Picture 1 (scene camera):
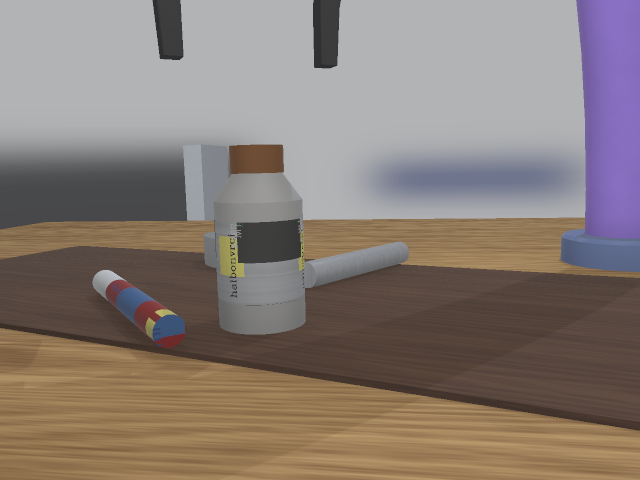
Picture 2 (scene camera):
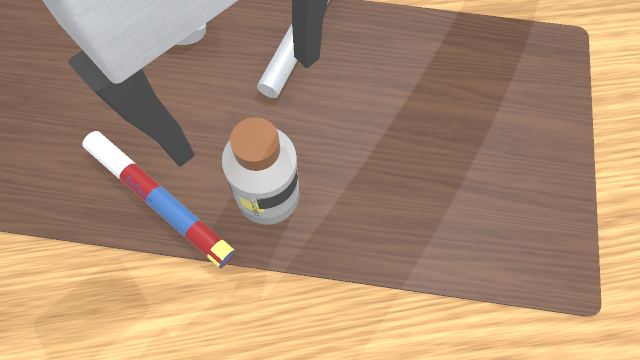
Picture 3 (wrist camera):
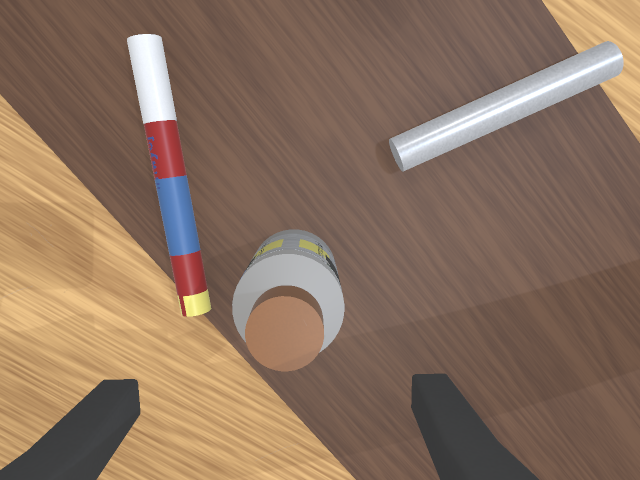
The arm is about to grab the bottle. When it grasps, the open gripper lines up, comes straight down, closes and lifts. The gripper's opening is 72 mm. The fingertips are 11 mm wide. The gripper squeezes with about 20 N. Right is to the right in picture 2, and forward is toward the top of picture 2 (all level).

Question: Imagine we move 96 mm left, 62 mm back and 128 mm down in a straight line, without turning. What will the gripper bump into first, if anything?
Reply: The bottle
